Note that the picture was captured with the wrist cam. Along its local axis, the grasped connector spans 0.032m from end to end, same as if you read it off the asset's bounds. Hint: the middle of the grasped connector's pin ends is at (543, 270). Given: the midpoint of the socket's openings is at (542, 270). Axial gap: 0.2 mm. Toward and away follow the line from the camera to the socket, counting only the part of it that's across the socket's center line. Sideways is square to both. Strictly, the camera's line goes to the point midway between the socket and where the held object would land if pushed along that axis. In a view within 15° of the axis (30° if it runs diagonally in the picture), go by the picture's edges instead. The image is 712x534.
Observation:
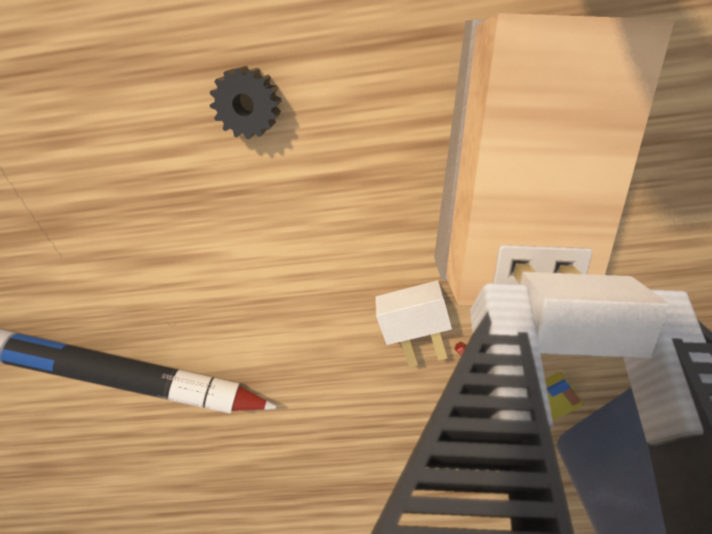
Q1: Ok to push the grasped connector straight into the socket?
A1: Yes. It's lined up and straight, so slide it straight in.
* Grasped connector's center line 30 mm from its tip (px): (596, 326)
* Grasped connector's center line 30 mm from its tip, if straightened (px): (597, 326)
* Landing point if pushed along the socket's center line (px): (542, 270)
